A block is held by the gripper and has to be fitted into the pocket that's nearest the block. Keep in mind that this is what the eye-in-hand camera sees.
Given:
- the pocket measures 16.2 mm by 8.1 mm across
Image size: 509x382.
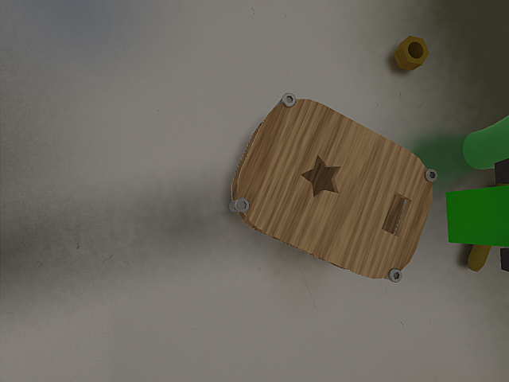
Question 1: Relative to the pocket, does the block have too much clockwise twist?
No.

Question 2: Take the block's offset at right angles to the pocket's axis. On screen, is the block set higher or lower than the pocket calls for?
lower

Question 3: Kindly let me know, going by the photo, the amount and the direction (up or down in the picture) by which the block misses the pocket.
Down, 1 mm

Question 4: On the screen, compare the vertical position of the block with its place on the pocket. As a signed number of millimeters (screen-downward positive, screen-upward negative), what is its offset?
+1 mm
